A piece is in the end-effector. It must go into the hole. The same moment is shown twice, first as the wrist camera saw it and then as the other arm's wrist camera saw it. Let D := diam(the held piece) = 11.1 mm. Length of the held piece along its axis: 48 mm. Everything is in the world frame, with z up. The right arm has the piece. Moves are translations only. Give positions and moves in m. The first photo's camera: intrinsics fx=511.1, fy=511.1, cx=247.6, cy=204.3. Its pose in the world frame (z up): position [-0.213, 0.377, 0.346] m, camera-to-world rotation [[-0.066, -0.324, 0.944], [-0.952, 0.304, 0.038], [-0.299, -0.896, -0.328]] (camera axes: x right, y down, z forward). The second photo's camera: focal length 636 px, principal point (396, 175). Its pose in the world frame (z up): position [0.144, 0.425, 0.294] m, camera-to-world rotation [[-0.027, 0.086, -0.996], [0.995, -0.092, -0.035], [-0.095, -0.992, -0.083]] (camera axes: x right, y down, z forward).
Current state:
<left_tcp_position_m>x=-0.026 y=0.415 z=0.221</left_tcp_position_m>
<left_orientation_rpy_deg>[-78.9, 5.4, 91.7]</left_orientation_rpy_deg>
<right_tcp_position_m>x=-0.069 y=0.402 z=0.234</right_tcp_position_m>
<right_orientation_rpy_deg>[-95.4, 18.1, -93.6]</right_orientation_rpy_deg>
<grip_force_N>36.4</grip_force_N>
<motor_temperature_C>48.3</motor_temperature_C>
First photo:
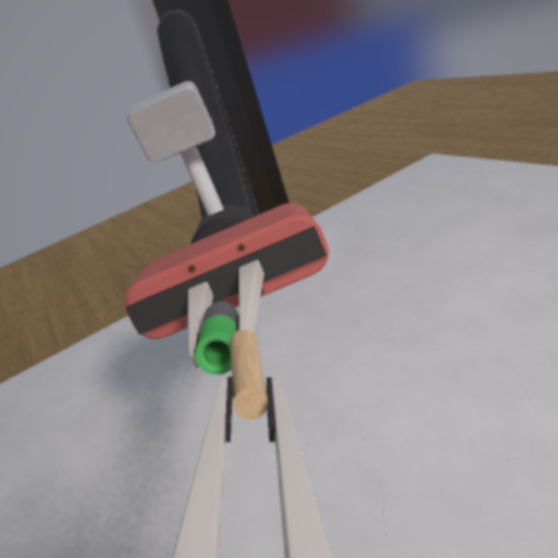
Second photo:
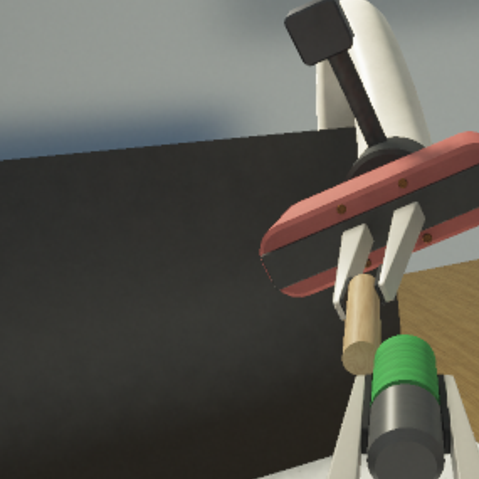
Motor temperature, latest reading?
48.3 C
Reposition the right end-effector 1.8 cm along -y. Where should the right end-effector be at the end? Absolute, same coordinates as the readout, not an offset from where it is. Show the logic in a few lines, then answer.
Now at x=-0.069 y=0.402 z=0.234
Move by x=0.000 y=-0.018 z=0.000
x: -0.069 + 0.000 = -0.069
y: 0.402 - 0.018 = 0.384
z: 0.234 + 0.000 = 0.234
=> x=-0.069 y=0.384 z=0.234
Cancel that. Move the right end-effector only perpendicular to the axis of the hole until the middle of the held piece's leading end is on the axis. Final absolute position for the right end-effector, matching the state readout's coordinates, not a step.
x=-0.069 y=0.414 z=0.232
